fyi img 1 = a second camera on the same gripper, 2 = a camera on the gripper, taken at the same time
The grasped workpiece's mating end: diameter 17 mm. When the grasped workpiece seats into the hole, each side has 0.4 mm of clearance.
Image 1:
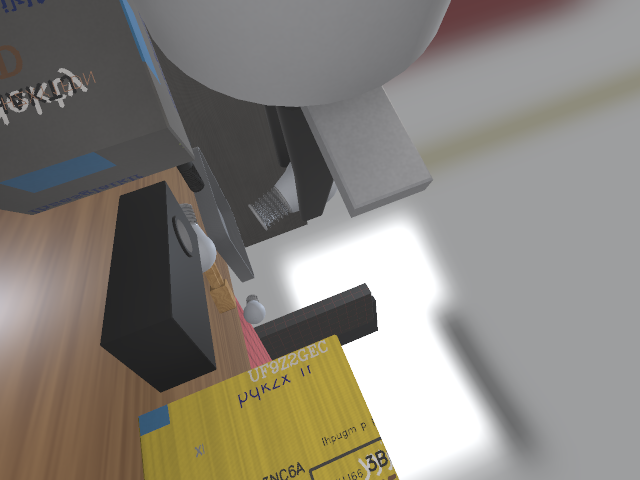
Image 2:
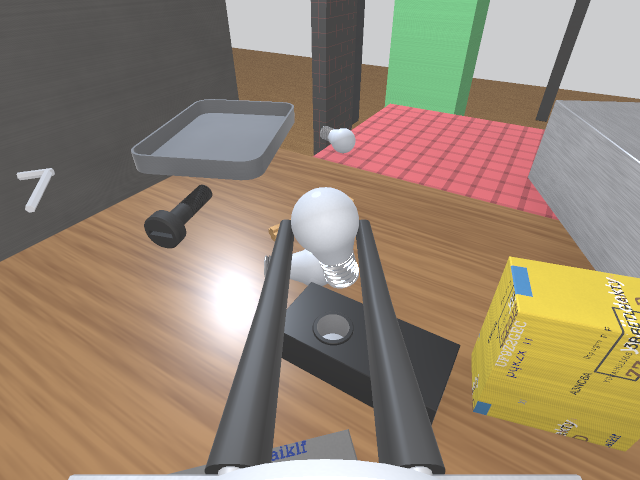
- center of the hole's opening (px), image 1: x=184, y=235
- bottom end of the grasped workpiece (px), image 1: x=256, y=218
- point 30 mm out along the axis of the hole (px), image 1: x=240, y=215
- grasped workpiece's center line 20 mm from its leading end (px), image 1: x=288, y=196
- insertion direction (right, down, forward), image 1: [-0.93, 0.35, -0.11]
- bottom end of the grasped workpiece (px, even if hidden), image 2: x=342, y=276
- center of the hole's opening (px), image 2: x=333, y=326
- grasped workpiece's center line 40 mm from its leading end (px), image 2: x=322, y=213
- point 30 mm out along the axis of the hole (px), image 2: x=333, y=287
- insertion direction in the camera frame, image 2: [0.00, 0.80, 0.60]
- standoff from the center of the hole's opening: 37 mm
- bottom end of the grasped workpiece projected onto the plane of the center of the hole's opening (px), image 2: x=340, y=326
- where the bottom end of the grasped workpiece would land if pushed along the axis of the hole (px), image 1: x=187, y=243
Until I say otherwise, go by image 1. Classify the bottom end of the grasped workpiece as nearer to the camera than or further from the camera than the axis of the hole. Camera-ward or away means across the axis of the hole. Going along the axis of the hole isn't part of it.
nearer
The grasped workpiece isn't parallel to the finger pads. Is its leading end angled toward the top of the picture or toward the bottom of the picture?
down
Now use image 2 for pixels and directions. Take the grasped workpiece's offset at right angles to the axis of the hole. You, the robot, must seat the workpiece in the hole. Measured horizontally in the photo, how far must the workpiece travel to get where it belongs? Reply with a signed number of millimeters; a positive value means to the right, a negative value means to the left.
-4 mm
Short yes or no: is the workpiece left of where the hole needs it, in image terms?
No
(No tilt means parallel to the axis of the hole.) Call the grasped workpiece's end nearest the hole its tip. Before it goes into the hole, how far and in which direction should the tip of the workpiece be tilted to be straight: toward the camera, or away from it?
5.5° toward the camera
